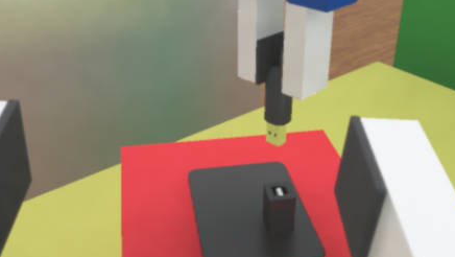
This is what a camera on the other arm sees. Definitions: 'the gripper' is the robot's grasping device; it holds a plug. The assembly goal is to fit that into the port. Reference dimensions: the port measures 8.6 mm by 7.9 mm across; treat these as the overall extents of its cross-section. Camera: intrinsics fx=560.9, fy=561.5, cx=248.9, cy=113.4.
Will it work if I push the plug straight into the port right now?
Not yet. Roll the plug 36° clockwise, as seen from its top. Move the plug 2.9 mm to the right and 3.7 mm further from the camera. Then slide it straight in.
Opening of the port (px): (279, 190)
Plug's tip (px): (276, 141)
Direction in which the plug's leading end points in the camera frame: [-0.01, 0.90, 0.44]
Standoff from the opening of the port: 32.5 mm
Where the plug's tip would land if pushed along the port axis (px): (274, 194)
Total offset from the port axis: 4.7 mm
